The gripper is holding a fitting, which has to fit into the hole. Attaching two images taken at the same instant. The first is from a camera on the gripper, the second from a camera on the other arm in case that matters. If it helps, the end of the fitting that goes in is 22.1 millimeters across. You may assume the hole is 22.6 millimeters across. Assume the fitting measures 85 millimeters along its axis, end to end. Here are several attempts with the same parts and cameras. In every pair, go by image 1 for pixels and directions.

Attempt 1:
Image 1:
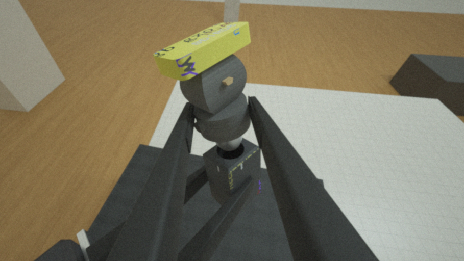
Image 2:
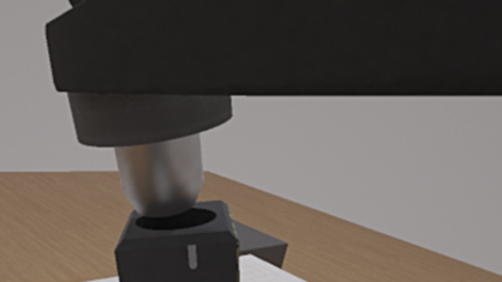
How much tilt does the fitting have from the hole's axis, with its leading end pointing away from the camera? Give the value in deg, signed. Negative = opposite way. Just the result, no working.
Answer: 2
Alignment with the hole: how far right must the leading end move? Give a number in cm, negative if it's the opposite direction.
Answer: 0.0
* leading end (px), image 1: (230, 143)
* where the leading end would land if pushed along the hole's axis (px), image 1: (230, 146)

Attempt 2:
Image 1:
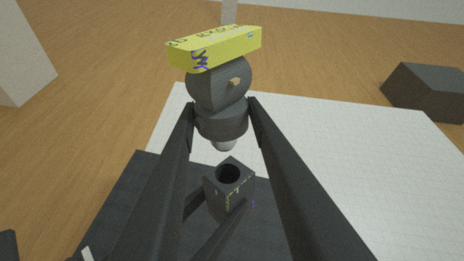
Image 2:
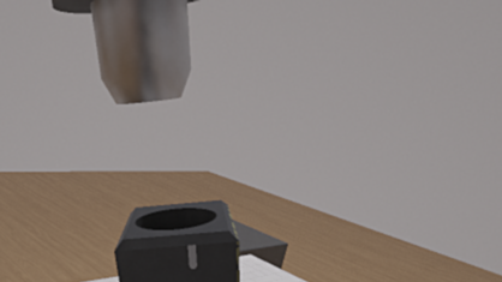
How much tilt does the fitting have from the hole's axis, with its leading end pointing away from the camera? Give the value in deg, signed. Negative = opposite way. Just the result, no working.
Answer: 0
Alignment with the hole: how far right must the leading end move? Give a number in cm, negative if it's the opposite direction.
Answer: 0.1
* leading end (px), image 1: (224, 144)
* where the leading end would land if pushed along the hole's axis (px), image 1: (226, 168)

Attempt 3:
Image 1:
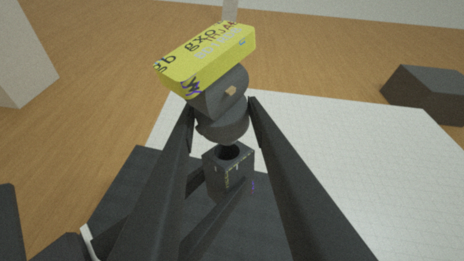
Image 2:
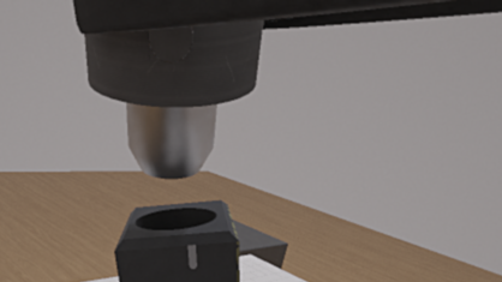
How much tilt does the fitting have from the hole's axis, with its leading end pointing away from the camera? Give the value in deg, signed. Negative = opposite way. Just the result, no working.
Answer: 15
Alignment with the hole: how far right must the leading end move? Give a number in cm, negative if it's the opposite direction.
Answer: -0.2
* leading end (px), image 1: (228, 137)
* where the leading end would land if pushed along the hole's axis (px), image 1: (228, 149)

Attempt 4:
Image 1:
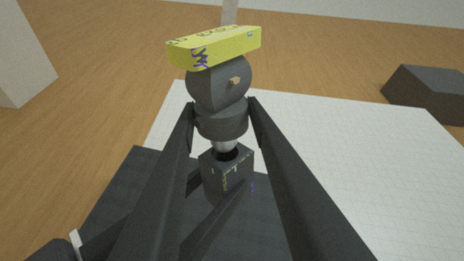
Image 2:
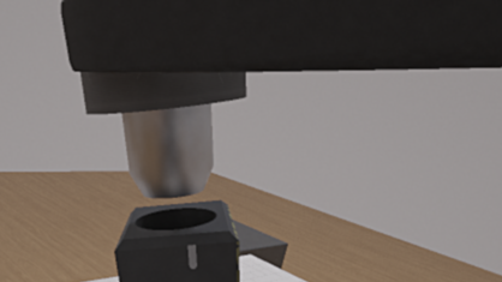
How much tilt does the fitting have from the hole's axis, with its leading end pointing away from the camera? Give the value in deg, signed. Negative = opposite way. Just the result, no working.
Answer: 0
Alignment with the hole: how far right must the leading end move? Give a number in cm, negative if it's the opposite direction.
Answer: 0.0
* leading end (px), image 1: (224, 145)
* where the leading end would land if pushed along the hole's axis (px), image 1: (224, 151)

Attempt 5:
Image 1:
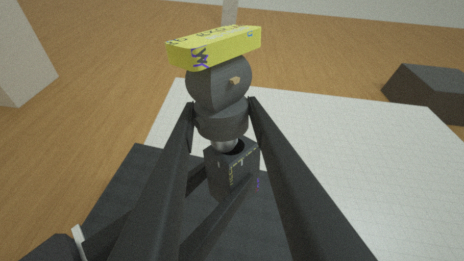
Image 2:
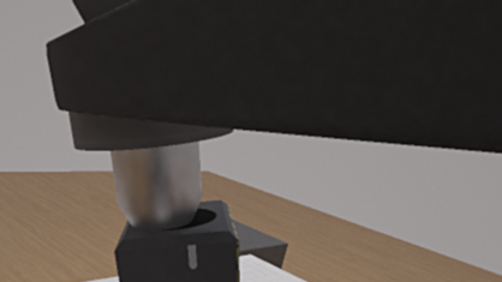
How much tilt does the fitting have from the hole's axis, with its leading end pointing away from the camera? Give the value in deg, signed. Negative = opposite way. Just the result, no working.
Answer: 0
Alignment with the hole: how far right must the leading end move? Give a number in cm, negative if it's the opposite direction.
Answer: 0.5
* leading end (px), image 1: (224, 145)
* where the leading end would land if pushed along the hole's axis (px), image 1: (224, 145)

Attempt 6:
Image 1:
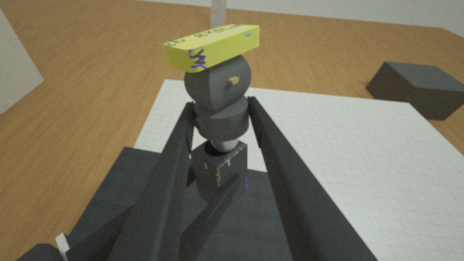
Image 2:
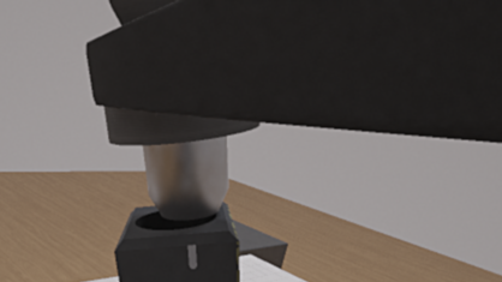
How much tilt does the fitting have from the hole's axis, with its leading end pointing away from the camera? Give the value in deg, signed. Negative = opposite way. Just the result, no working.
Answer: 0
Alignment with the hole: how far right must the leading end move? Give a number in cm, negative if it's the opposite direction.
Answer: -0.6
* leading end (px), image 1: (225, 145)
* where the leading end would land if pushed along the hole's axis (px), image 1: (225, 145)
